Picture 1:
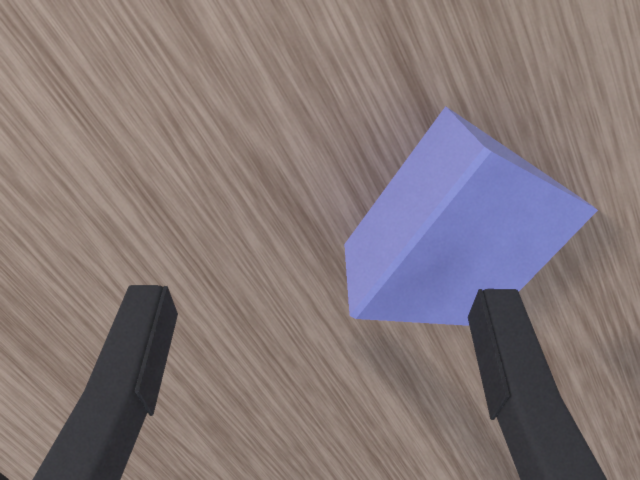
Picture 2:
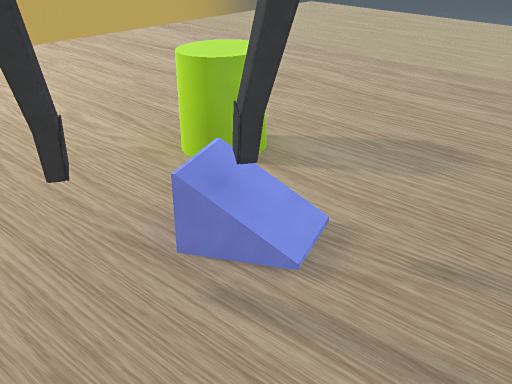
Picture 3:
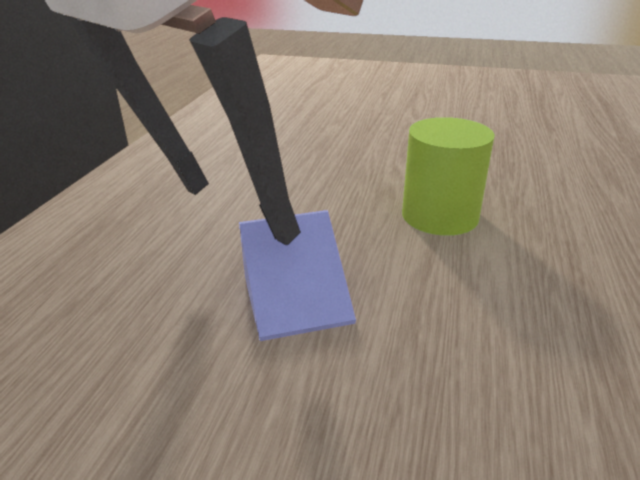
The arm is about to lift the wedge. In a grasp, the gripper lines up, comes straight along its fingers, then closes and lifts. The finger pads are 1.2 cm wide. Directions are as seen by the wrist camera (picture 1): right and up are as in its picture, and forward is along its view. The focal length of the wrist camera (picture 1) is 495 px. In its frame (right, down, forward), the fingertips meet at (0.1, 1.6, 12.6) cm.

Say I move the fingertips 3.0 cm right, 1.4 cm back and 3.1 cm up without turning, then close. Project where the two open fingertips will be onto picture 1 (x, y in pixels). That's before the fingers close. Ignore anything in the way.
(285, 170) and (624, 173)

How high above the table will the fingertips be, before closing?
4.1 cm

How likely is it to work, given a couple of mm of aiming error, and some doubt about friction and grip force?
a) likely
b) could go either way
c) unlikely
c
